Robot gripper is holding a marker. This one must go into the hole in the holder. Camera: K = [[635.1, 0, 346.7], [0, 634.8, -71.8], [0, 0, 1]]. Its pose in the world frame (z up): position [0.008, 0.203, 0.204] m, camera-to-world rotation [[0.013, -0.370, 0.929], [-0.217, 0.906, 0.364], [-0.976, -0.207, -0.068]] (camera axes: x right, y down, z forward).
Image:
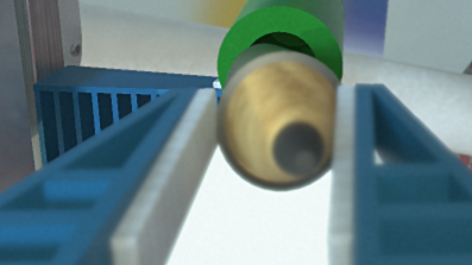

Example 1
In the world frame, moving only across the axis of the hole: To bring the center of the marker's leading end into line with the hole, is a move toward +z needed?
No
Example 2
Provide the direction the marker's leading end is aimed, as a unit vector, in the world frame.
[0.84, 0.54, 0.06]
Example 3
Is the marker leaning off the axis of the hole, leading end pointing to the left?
Yes
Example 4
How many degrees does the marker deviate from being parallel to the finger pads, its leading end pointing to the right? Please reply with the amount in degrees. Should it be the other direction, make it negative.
-11
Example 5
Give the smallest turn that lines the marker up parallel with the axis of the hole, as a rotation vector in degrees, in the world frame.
[-2, 5, -19]
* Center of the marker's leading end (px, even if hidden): (263, 79)
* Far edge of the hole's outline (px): (269, 101)
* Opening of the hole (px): (280, 67)
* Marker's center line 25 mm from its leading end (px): (267, 87)
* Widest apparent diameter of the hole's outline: 74 px
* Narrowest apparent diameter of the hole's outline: 70 px
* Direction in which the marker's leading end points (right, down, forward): [-0.16, 0.16, 0.97]
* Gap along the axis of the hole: 10.7 mm
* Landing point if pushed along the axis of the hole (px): (269, 63)
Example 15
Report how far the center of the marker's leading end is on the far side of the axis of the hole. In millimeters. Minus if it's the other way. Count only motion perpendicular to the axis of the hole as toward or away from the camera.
-0.2
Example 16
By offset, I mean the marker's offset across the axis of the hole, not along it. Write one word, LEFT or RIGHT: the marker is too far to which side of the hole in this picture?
LEFT
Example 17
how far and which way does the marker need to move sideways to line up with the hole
3.0 mm right
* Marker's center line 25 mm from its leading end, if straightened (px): (247, 126)
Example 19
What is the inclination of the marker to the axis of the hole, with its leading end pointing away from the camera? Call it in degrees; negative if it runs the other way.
20
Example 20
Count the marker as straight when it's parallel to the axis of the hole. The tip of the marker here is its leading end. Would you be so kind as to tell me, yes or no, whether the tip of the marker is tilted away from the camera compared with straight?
Yes
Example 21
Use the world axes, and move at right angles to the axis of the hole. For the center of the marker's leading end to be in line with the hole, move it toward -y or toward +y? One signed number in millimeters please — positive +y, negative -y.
0.5
